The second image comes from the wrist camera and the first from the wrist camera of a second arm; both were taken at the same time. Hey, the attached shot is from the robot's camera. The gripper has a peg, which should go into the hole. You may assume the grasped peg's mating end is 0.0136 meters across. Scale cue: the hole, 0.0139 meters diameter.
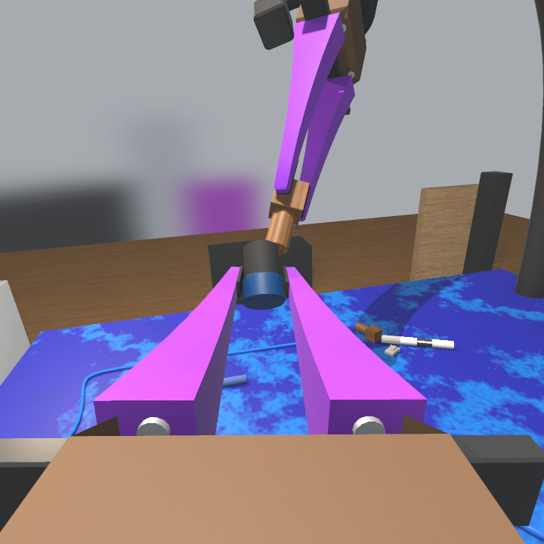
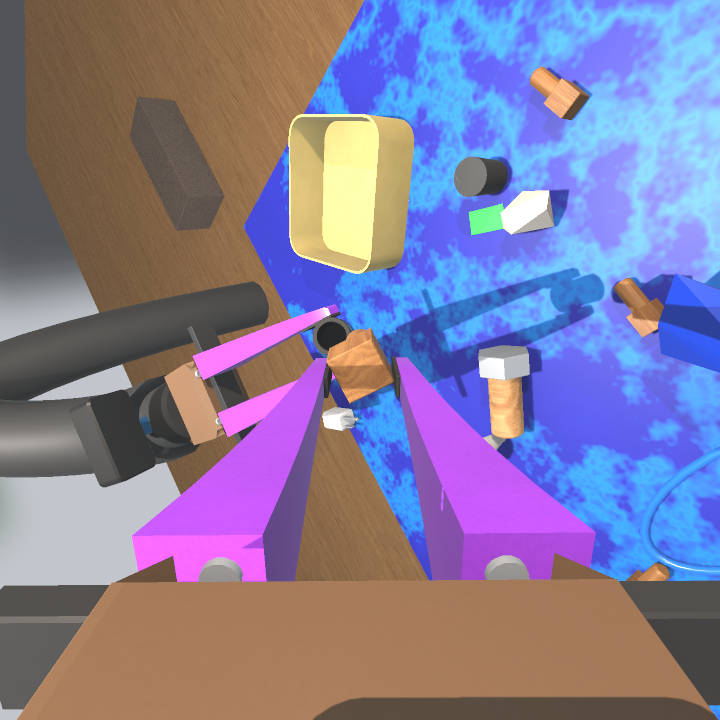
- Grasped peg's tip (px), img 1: [275, 251]
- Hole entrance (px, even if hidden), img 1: [260, 248]
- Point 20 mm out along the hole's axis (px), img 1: [258, 216]
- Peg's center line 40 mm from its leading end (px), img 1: [290, 191]
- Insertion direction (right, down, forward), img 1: [0.07, 0.90, -0.42]
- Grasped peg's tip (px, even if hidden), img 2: [360, 342]
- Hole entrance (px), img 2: [331, 336]
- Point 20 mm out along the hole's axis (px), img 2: [326, 332]
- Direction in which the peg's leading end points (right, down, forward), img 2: [0.00, -0.29, 0.96]
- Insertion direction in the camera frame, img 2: [0.04, 0.02, 1.00]
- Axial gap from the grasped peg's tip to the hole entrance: 0.4 cm
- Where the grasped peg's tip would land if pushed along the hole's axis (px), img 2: [360, 343]
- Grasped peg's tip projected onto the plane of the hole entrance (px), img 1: [275, 257]

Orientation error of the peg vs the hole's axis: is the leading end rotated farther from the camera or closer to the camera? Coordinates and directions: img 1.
Farther

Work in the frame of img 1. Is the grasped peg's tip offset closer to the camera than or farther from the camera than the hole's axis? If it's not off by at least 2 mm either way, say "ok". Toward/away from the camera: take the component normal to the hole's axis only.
Farther

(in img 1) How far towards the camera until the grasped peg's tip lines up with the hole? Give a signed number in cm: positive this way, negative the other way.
1.2

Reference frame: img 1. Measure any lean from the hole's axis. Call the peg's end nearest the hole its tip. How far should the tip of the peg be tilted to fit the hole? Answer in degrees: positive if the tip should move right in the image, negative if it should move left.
+18°

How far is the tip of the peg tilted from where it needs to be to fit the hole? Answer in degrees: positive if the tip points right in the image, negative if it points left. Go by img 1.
-18°

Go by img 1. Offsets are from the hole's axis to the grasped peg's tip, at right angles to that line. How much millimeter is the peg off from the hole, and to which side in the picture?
8 mm to the right

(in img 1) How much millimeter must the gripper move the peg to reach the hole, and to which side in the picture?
8 mm to the left
